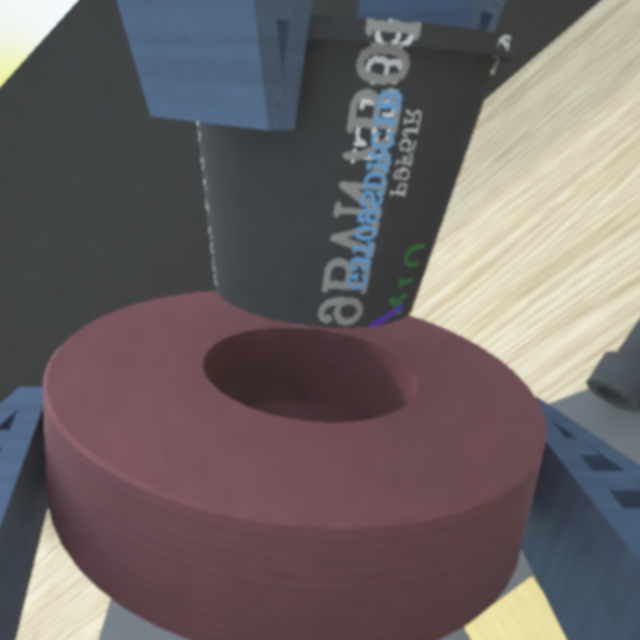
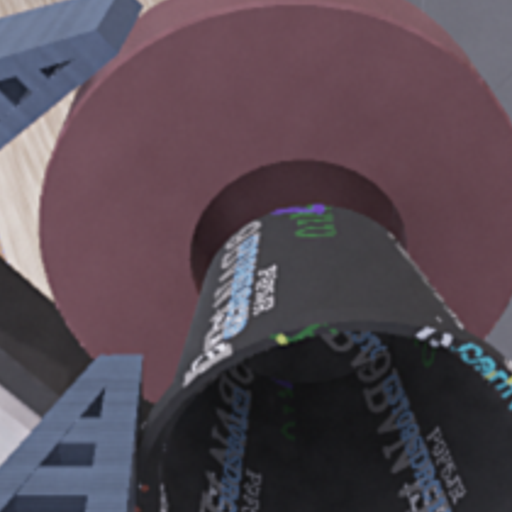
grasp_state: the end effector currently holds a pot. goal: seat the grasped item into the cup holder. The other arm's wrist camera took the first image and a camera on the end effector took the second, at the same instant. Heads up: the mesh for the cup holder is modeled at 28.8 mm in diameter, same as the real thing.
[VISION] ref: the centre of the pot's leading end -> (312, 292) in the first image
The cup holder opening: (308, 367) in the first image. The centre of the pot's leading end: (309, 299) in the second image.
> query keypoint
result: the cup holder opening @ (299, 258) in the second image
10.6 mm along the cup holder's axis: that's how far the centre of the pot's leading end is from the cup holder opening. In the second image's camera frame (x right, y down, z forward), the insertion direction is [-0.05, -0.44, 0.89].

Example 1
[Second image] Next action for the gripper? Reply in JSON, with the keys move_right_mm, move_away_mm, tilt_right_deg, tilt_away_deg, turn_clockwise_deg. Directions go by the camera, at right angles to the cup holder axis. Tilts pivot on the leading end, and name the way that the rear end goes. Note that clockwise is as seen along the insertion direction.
{"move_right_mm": -0.5, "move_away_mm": 0.6, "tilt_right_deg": -1, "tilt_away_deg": 0, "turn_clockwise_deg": 0}
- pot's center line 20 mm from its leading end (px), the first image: (329, 138)
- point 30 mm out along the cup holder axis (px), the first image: (330, 143)
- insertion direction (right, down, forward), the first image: [-0.05, 0.95, 0.30]
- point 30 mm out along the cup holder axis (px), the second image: (319, 410)
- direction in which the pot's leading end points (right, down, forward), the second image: [-0.07, -0.44, 0.89]
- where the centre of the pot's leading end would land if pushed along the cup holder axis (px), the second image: (302, 254)
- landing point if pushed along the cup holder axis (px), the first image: (305, 365)
